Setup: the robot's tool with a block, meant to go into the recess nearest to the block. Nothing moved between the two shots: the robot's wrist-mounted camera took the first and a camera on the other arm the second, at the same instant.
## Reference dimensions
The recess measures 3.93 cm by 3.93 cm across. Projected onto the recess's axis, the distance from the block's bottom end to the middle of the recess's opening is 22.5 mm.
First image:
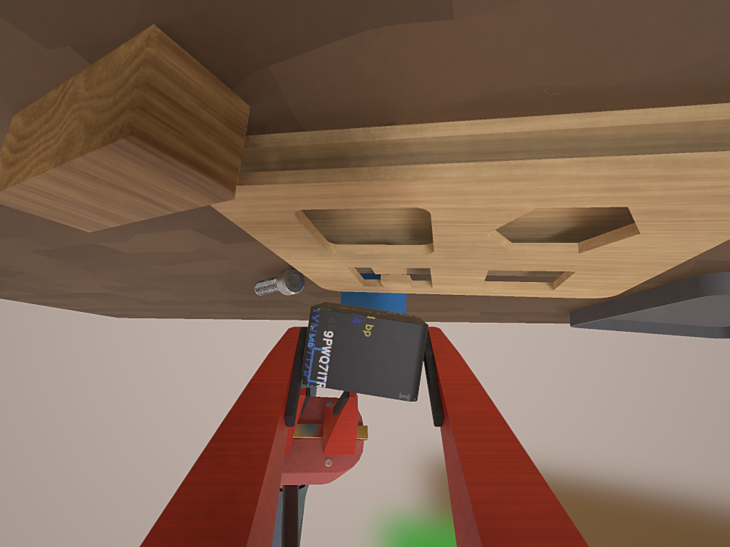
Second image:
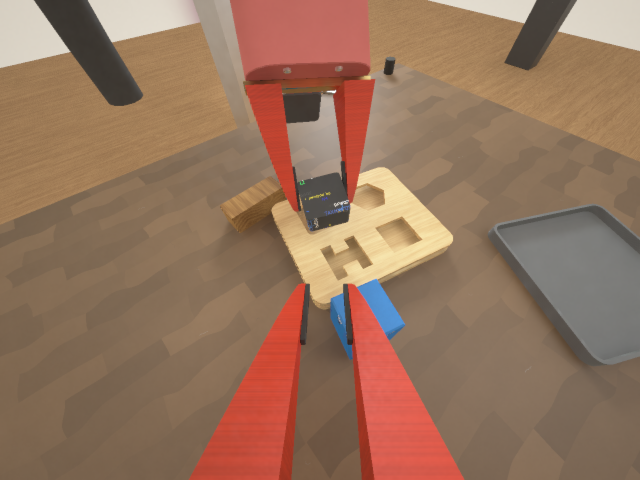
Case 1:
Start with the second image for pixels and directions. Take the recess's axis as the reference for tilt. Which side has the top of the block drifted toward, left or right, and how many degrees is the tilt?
Left, 2°
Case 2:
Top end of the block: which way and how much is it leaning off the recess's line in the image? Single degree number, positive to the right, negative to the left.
-2°
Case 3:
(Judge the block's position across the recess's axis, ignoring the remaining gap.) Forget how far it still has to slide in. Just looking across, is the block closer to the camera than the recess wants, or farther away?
closer
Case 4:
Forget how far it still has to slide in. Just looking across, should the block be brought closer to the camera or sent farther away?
farther away
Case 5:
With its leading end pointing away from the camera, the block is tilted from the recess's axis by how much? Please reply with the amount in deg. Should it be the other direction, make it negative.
+14
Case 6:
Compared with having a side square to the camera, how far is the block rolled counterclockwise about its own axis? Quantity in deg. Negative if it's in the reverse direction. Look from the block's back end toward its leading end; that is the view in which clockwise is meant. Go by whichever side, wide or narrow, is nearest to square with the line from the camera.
+11
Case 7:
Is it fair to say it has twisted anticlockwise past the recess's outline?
No
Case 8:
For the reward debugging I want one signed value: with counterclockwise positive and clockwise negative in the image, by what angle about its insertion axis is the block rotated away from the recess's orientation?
-11°
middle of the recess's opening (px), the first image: [370, 234]
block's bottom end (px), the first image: [370, 312]
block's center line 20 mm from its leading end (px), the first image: [361, 370]
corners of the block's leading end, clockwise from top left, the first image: [309, 307], [325, 301], [417, 315], [430, 325]
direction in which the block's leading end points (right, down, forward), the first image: [0.15, -0.99, 0.02]
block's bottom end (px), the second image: [324, 209]
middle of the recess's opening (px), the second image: [319, 214]
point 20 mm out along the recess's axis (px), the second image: [318, 200]
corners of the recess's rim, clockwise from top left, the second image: [294, 208], [328, 195], [346, 221], [309, 236]
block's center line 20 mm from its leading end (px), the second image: [323, 197]
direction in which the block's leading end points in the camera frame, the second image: [0.03, 0.31, 0.95]
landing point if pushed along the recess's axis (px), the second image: [325, 225]
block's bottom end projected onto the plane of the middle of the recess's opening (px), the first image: [374, 249]
